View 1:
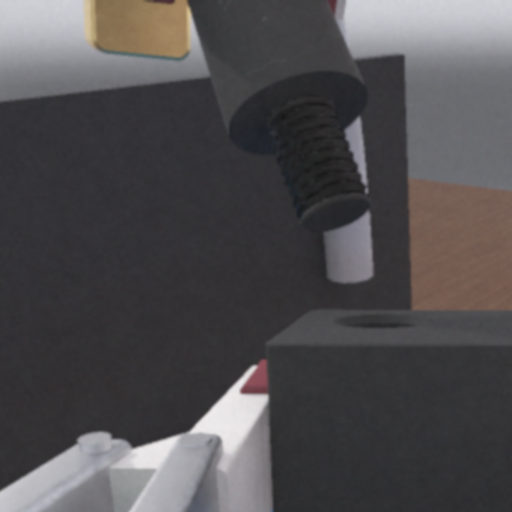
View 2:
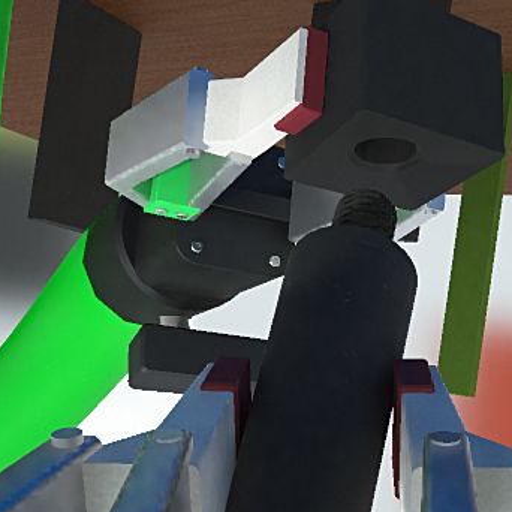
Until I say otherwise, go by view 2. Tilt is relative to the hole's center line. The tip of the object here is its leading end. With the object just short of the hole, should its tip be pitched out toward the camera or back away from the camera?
Out toward the camera
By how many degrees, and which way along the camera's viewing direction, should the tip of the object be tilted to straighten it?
28.4° toward the camera
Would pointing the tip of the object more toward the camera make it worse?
No
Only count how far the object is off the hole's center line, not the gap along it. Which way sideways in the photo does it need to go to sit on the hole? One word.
right
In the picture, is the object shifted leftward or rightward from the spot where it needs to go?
It's shifted leftward.
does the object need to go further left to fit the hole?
no
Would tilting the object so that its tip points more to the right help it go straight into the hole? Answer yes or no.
no
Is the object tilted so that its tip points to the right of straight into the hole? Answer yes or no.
yes
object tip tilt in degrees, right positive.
7.7
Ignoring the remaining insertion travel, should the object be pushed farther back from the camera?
Yes.
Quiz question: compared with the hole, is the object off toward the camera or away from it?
Toward it
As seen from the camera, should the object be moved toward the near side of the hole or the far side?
far
